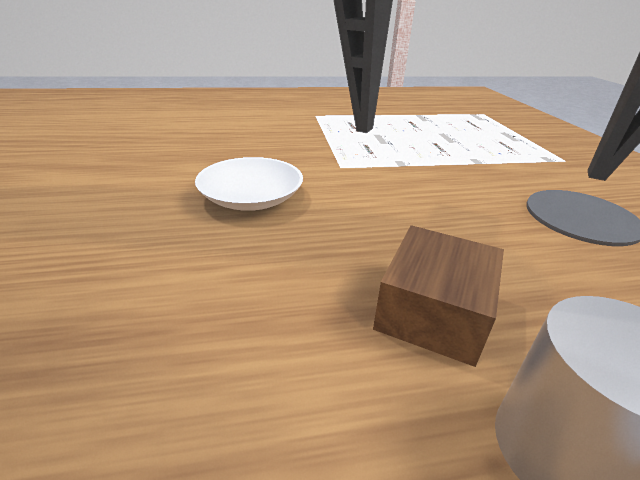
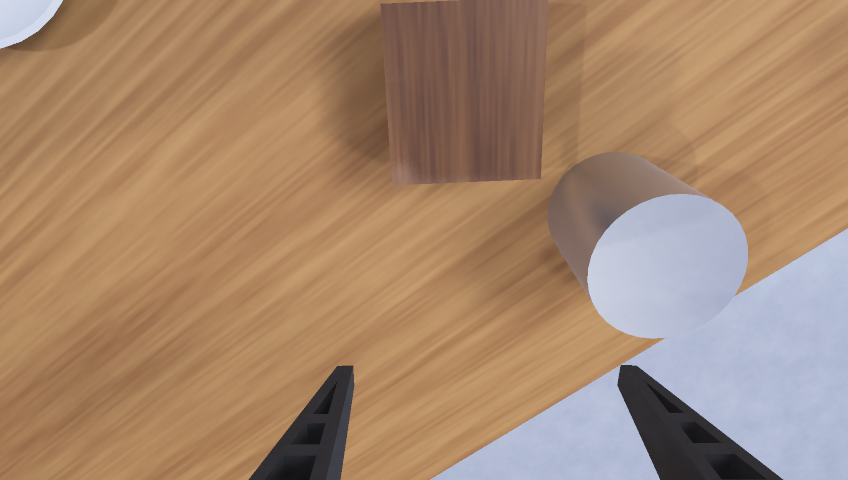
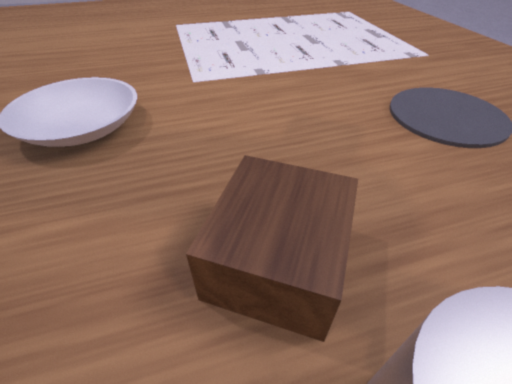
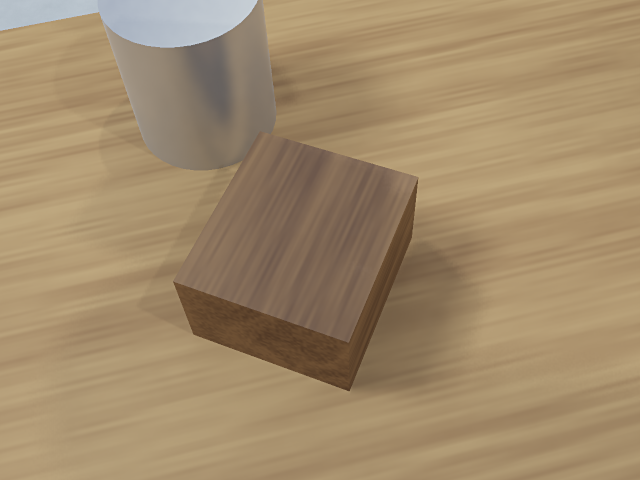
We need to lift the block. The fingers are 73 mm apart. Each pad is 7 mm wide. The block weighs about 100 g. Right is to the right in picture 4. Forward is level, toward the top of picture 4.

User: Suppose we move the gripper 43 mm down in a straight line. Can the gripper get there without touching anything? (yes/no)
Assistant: yes
